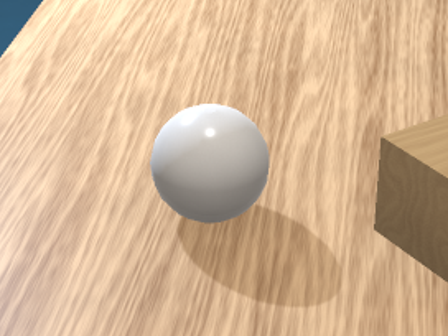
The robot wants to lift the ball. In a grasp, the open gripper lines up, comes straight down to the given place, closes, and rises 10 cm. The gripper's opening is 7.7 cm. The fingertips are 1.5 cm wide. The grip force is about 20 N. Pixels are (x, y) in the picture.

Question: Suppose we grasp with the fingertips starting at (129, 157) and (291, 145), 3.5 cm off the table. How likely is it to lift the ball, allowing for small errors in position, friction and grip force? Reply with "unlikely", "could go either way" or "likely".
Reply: likely
